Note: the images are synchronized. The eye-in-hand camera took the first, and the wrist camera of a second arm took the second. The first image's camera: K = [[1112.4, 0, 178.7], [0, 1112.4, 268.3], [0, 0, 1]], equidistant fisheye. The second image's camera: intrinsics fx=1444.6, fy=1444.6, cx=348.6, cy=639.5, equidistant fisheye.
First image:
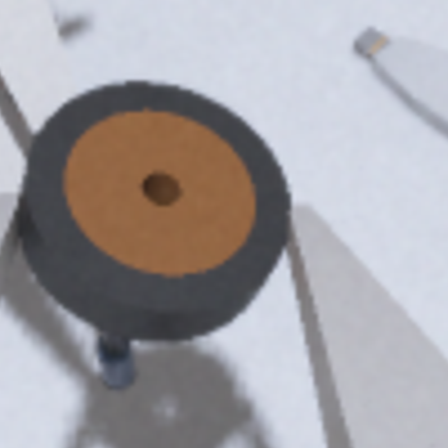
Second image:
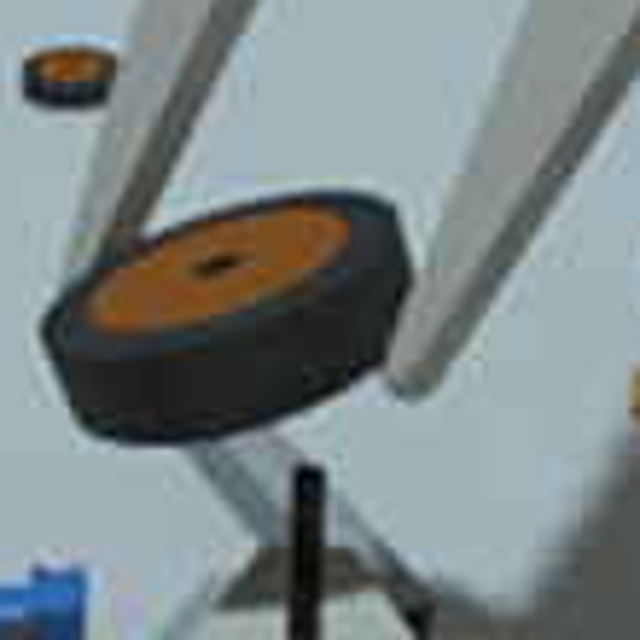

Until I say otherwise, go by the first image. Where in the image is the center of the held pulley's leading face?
[145, 227]
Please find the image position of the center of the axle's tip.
[100, 259]
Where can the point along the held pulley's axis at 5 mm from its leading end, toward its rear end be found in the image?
[153, 208]
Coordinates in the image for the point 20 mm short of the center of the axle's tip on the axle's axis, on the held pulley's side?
[94, 216]
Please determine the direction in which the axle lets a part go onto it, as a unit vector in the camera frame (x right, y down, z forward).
[-0.02, 0.28, 0.96]
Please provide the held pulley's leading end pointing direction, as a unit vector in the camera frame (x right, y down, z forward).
[-0.24, 0.49, 0.84]
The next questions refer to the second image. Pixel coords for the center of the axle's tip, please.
[308, 470]
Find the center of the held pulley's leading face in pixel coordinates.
[246, 354]
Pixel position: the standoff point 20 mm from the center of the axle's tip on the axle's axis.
[314, 282]
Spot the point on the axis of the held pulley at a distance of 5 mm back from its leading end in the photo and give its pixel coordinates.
[231, 310]
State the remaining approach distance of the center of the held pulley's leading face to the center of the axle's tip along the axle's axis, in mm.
11.5 mm
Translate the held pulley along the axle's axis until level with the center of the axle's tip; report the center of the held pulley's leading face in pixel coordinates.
[245, 460]
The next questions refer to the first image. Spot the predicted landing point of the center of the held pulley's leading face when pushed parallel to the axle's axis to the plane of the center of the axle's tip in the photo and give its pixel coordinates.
[145, 251]
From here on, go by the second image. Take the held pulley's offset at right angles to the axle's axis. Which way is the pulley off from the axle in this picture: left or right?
left
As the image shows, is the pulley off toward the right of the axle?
No
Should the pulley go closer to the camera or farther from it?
Closer
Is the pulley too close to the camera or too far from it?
Too far
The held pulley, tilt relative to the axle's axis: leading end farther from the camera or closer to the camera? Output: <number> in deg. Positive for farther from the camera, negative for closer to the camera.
5
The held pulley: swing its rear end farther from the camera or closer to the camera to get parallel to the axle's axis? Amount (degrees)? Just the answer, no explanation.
farther, 5 degrees
